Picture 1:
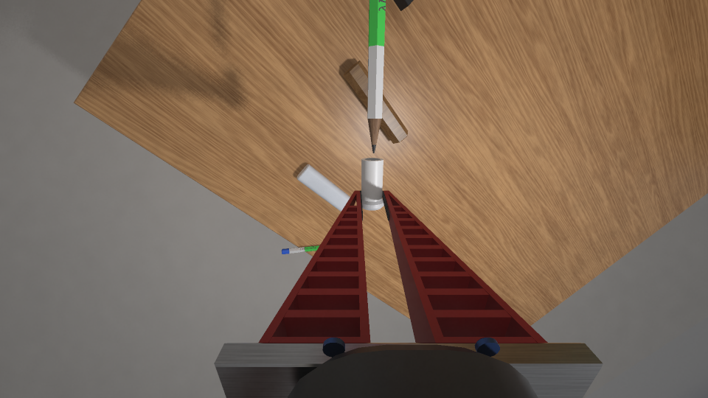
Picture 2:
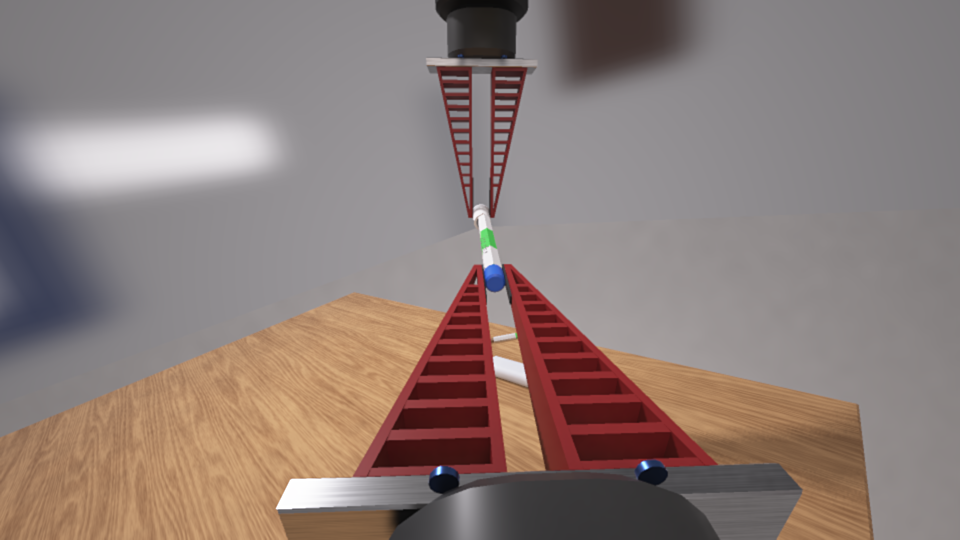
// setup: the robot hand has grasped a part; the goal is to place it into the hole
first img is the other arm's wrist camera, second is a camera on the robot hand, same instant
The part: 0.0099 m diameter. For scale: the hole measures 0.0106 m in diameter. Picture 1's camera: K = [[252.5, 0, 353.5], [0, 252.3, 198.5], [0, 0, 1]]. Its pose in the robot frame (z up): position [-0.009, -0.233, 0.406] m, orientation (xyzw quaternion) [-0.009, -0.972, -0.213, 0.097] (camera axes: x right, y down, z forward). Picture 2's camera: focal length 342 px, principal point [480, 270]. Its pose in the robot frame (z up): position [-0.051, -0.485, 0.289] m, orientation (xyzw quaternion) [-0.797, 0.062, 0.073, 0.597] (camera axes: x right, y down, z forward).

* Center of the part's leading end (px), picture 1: [373, 153]
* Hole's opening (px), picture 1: [372, 159]
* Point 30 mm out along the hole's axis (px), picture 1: [373, 112]
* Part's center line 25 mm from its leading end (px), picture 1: [374, 111]
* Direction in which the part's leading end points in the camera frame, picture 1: [0.00, 0.95, 0.30]
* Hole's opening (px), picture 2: [482, 222]
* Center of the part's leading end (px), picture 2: [482, 213]
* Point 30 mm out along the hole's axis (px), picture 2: [484, 232]
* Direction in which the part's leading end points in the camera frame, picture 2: [-0.04, -0.39, 0.92]
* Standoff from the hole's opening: 5 mm
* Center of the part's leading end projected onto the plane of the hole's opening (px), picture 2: [482, 212]
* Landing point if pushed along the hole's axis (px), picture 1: [373, 161]

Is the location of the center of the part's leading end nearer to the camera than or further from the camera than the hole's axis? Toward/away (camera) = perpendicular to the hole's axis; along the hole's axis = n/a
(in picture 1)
Nearer

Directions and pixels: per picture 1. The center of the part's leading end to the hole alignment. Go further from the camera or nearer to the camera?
Further

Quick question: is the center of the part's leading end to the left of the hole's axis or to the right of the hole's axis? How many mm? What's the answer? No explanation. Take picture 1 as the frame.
1 mm right

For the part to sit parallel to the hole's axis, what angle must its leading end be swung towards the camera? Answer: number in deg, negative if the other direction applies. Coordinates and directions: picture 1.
0
